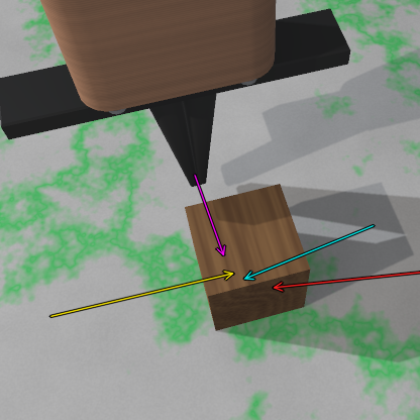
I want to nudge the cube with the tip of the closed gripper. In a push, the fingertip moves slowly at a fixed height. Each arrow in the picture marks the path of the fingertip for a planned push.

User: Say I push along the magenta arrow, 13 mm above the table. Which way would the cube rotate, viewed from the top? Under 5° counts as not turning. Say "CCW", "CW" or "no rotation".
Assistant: CCW

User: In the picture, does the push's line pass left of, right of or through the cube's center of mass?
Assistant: Left of it

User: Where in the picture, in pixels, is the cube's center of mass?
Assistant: (247, 259)
